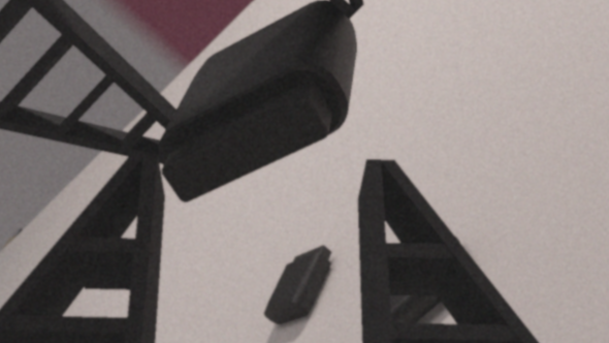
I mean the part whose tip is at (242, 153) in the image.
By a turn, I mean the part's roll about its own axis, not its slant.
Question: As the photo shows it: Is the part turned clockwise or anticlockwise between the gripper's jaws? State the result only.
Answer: clockwise
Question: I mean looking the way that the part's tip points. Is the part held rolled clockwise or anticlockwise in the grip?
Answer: anticlockwise
